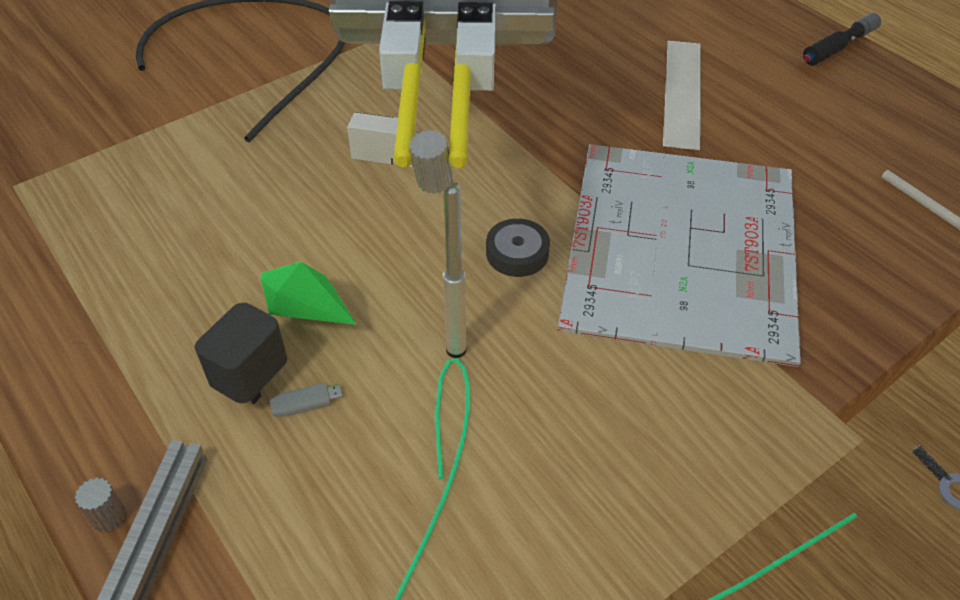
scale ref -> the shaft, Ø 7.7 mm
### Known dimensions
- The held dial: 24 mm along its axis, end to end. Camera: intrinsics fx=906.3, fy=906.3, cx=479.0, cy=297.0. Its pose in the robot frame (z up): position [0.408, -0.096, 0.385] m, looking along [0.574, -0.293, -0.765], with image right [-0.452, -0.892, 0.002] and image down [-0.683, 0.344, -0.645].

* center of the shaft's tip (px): (451, 185)
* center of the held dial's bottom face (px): (435, 179)
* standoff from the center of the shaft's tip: 3 mm
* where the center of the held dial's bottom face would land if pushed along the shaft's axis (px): (435, 184)
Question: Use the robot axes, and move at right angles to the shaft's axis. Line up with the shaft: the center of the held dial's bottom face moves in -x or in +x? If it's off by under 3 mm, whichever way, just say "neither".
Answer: -x
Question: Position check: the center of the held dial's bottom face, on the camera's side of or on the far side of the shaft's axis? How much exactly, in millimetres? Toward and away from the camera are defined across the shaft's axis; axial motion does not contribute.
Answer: 1 mm to the far side
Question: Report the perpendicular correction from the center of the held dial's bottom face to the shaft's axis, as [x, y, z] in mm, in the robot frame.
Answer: [-3.6, -6.4, 0.0]
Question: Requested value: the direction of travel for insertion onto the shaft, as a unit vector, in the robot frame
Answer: [0.00, 0.00, -1.00]
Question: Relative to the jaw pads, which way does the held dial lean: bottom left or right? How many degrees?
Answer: 5 degrees right
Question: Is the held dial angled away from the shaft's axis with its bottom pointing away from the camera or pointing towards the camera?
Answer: away
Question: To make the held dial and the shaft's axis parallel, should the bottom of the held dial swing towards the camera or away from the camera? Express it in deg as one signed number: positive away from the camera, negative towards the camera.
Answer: -8
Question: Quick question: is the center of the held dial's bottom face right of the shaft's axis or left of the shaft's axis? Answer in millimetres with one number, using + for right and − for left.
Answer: -7
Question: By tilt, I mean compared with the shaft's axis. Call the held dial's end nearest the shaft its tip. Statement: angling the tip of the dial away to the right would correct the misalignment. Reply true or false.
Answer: false
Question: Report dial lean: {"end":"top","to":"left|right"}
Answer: {"end":"top","to":"left"}
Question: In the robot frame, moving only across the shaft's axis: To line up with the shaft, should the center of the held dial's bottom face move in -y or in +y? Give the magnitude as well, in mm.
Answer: 6 mm -y
